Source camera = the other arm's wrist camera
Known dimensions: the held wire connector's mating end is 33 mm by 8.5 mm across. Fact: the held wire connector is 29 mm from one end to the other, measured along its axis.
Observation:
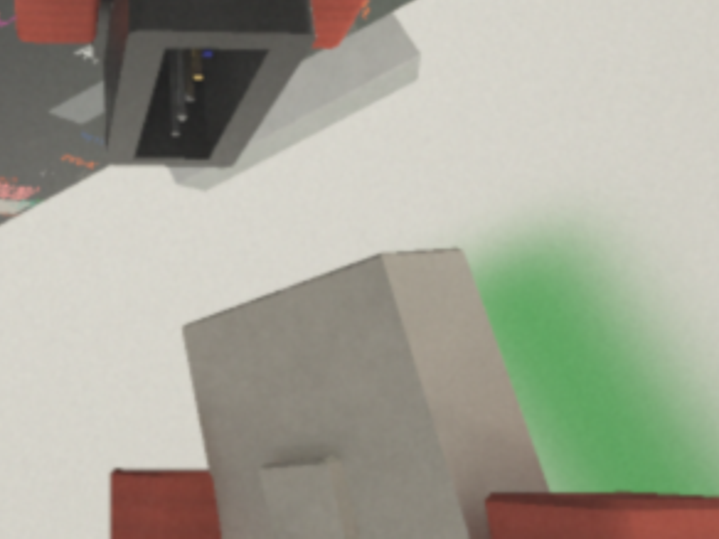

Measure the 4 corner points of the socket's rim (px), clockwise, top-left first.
(165, 47), (270, 49), (208, 159), (133, 158)
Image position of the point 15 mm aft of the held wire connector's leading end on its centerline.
(350, 475)
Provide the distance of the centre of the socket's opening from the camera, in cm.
9.2 cm
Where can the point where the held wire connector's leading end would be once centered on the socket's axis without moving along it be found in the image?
(200, 287)
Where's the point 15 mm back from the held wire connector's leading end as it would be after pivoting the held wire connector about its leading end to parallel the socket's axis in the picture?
(323, 477)
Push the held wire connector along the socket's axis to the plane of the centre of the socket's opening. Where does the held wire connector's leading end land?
(282, 118)
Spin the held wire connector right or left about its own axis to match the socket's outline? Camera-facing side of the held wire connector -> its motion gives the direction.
Left
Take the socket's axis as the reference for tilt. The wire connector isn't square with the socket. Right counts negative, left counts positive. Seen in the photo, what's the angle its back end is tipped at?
-9°
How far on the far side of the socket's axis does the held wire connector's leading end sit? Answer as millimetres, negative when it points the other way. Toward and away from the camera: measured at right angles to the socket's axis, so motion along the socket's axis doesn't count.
3.1
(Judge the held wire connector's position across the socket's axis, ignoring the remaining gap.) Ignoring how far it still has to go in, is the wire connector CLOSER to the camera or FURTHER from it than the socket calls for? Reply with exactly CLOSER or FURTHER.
FURTHER
